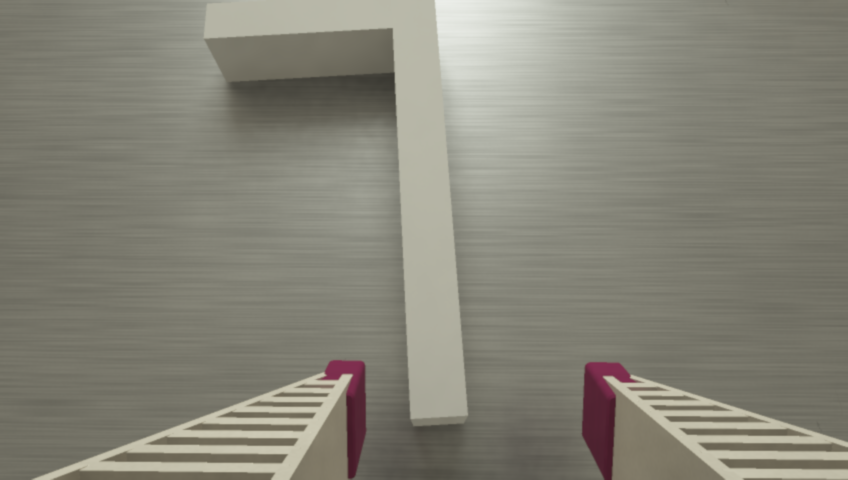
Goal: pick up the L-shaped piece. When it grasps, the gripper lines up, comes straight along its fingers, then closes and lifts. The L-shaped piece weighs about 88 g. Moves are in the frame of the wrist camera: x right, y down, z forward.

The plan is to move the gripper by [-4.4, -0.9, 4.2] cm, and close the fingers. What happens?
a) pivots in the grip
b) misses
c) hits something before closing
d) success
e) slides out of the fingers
c

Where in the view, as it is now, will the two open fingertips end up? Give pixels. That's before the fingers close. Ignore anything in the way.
[243, 338] and [413, 339]

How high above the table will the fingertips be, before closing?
1.0 cm

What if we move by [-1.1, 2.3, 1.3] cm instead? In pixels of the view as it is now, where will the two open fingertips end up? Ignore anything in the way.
[329, 466] and [529, 468]
